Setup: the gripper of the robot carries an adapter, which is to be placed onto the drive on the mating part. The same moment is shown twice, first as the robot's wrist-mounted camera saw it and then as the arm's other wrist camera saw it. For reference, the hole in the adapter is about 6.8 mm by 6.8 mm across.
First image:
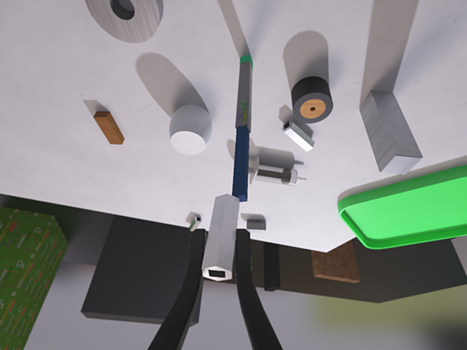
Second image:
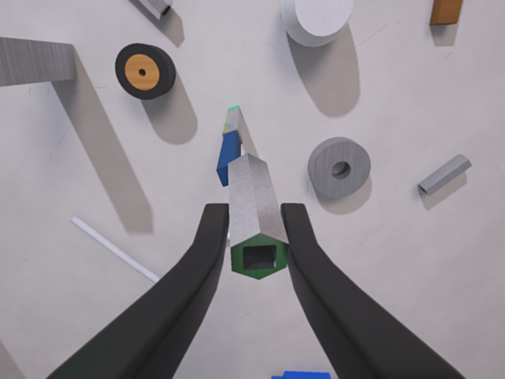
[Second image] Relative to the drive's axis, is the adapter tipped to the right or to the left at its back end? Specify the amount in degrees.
right, 3 degrees
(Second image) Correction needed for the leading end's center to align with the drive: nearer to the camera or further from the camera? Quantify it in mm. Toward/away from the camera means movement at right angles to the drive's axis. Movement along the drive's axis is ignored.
further, 1.6 mm
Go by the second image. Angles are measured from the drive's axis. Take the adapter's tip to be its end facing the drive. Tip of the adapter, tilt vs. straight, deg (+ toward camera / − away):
8°
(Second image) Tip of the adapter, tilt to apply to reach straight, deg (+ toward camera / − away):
-8°
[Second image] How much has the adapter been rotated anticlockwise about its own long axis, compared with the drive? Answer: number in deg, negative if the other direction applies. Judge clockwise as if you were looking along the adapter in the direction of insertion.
-18
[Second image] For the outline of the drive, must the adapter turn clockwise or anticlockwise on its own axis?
anticlockwise
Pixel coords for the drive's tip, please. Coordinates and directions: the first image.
(239, 198)
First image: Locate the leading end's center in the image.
(227, 201)
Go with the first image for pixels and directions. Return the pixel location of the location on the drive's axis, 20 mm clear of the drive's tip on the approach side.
(237, 238)
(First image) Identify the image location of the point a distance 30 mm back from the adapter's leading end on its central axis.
(219, 259)
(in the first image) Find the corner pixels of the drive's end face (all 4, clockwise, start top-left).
(231, 196), (244, 194), (247, 201), (235, 202)
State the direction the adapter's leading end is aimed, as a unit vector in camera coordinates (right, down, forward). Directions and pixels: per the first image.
[0.09, -0.72, 0.69]
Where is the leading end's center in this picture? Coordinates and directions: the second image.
(247, 172)
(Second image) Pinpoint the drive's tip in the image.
(228, 175)
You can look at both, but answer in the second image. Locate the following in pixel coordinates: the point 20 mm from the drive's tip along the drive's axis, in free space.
(226, 204)
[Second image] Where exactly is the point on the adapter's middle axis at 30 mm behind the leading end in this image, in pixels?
(256, 238)
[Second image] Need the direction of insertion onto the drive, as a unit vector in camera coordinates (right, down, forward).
[-0.05, -0.42, 0.91]
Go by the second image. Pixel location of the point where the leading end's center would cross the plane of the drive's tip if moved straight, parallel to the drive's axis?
(247, 171)
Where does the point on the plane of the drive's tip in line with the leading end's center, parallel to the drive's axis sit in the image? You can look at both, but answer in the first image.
(227, 199)
